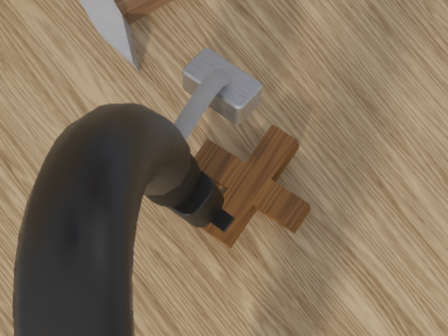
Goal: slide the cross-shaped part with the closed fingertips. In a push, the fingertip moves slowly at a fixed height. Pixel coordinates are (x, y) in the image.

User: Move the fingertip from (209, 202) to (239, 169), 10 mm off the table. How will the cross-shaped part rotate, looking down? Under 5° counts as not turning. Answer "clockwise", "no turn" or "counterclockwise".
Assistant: clockwise
